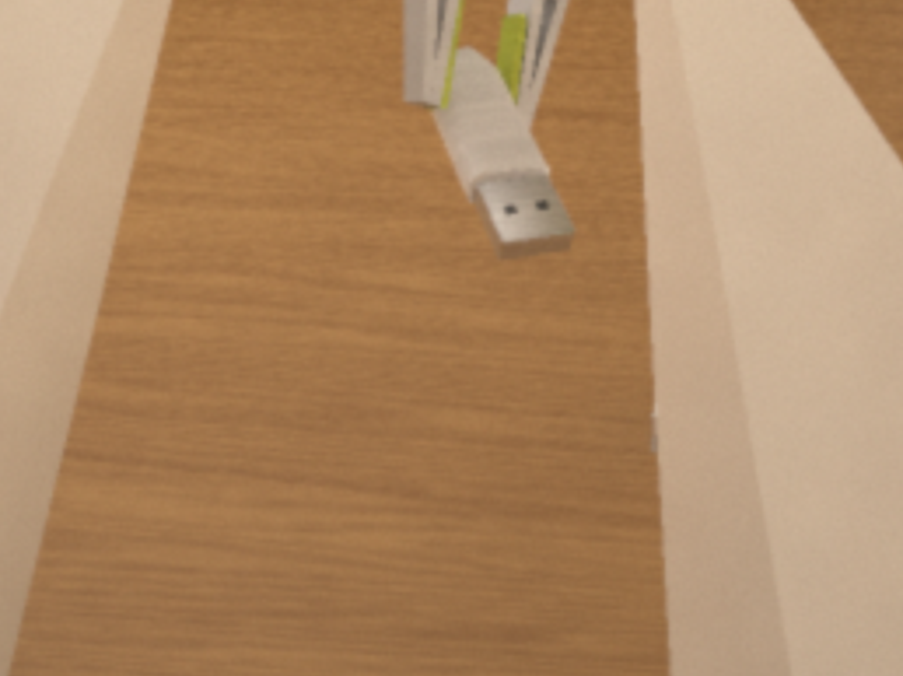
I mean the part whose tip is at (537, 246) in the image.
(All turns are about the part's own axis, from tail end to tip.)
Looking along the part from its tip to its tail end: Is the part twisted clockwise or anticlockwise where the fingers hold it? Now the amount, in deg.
31° anticlockwise
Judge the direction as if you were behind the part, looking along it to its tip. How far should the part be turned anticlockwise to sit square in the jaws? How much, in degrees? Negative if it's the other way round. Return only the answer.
+31
